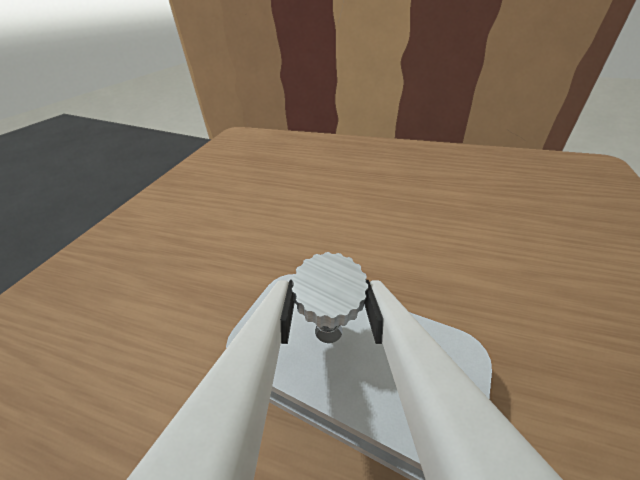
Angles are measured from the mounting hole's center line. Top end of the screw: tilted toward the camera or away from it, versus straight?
Toward

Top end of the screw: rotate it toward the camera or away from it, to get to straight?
Away

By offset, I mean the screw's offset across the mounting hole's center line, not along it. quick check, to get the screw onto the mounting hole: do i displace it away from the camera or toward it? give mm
away from the camera, 1.4 mm

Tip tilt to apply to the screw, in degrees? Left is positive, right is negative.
-2.6°

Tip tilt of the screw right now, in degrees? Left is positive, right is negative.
+2.6°

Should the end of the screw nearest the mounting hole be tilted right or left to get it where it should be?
right
